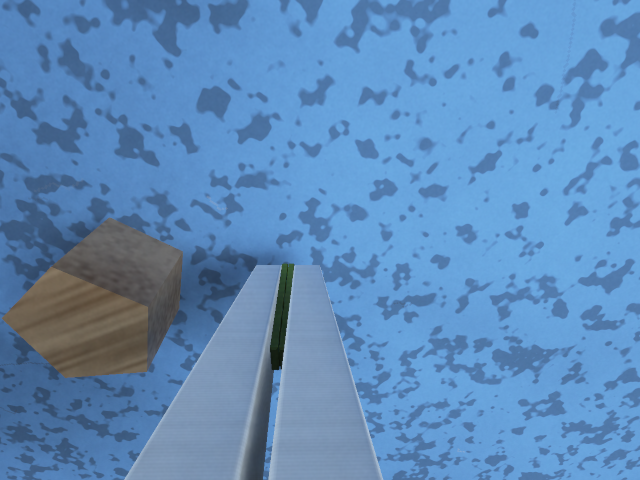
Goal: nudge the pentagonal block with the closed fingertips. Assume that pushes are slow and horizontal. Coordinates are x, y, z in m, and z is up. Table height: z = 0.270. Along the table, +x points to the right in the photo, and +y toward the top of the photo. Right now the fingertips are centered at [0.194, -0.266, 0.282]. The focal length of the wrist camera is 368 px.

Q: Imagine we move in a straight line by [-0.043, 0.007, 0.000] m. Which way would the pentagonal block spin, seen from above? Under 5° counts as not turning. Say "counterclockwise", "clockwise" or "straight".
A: counterclockwise

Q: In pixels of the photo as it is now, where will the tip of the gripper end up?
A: [124, 252]
